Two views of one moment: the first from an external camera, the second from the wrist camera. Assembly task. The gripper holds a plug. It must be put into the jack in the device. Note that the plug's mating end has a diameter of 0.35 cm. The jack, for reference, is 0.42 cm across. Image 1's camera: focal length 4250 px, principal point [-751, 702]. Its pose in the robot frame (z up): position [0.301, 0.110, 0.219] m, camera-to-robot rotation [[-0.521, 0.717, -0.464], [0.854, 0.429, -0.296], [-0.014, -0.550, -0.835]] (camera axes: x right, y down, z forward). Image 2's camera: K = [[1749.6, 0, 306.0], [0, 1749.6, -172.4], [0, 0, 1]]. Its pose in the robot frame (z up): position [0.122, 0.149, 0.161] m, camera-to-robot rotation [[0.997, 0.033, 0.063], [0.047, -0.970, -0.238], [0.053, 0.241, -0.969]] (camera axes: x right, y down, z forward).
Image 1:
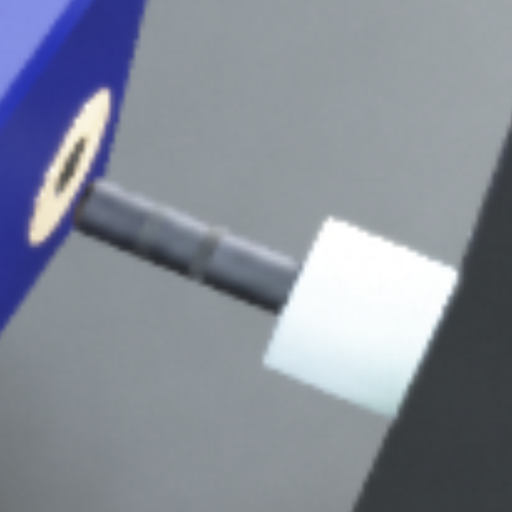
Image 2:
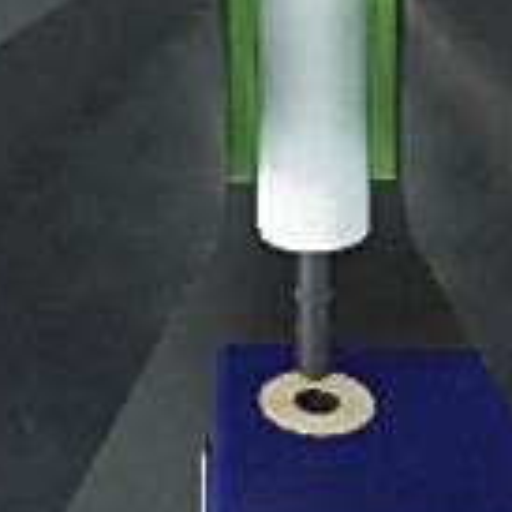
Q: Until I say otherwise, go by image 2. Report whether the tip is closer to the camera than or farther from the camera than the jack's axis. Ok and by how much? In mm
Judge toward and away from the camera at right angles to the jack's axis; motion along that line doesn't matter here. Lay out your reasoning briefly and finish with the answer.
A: Image 2: tip at [315, 374], jack at [317, 402]
Image 1: tip at [80, 201], jack at [69, 166]
Let g be the gap along the axis, d the offset away from image 2's camera, and s the offset to the right in image 2
s ≈ -0.3 mm
In image 2 it looks 2.3 mm out along the axis: 0.85 g + 0.53 d = 2.3
In image 1 it looks 1.6 mm across the axis (down is positive): 0.72 d + 0.69 s = 1.6
Solving: g = 1.1 mm, d = 2.5 mm
Final answer: 2.5 mm farther
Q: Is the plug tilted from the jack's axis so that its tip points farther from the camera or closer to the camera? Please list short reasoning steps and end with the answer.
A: If it were straight, the plug would be seen about 59° from end-on
It's seen about 62° from end-on
Its rear end leans 62 - 59 = 3° farther from the camera, so its tip points closer to the camera
Final answer: Closer
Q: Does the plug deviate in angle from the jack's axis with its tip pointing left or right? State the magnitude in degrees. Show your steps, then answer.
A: Tip at [315, 374]
30 mm back along its center line: [312, 53]
If it were straight, that would be at [339, 59]
The difference has a component of 26.7 px left
At about 11.67 px/mm, that's 26.7 / 11.67 = 2.3 mm
Its rear end leans asin(2.3 / 30) = 4° that way, so its tip points right
Final answer: 4 deg right
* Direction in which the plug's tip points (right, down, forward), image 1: [-0.88, -0.42, 0.23]
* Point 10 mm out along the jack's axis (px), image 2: [324, 299]
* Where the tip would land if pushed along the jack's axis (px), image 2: [315, 385]
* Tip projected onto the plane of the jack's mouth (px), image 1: [63, 194]
